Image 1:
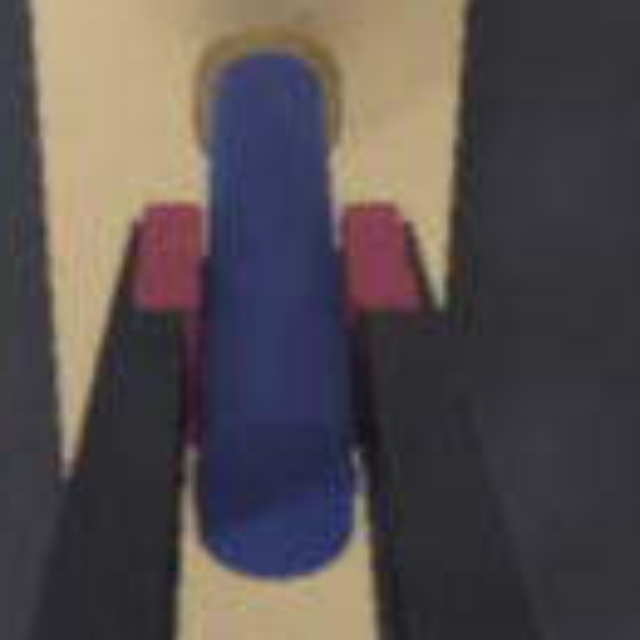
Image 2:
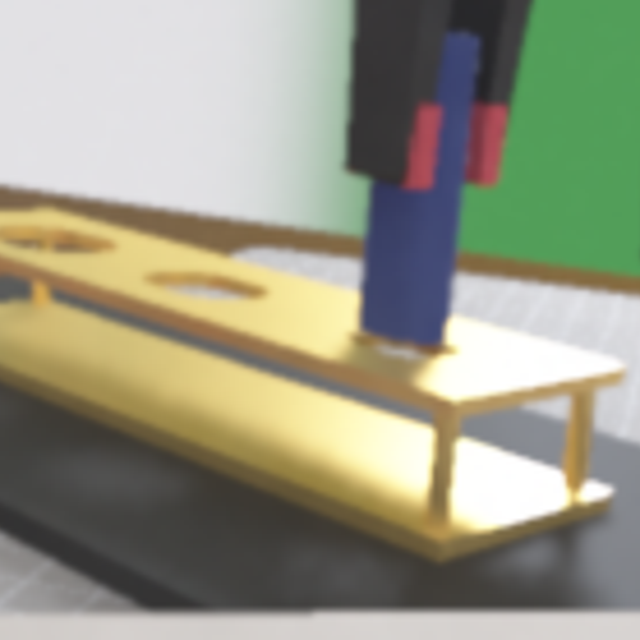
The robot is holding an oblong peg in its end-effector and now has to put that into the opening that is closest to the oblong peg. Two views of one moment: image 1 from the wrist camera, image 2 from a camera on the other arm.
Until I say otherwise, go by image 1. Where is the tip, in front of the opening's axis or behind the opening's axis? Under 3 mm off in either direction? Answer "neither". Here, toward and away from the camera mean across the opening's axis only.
neither
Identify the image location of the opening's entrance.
[267, 105]
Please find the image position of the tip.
[267, 118]
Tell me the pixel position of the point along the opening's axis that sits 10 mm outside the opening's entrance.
[268, 150]
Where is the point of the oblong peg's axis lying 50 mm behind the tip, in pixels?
[273, 409]
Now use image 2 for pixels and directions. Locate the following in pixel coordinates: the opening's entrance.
[403, 343]
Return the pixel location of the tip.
[401, 333]
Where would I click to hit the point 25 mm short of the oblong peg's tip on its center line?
[413, 210]
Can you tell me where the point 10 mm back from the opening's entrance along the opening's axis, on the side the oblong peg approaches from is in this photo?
[408, 294]
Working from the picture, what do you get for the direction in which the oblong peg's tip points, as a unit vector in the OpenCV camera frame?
[-0.09, 0.99, 0.10]
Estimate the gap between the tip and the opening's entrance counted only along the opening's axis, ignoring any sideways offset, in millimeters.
1.8 mm
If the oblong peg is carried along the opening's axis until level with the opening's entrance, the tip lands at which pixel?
[401, 342]
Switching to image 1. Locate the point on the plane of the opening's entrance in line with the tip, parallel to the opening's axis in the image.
[267, 110]
